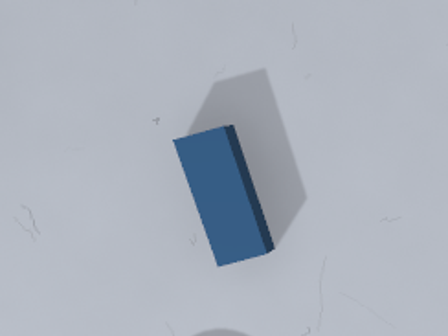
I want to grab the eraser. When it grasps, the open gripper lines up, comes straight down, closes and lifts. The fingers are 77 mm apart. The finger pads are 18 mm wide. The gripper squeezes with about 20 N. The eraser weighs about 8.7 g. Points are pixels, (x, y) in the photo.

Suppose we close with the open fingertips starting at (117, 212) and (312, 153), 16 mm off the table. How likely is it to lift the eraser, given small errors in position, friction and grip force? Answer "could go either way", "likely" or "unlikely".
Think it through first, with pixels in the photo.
Way in: clear.
Between the pads: nothing. They close 5 mm short of it.
Answer: unlikely
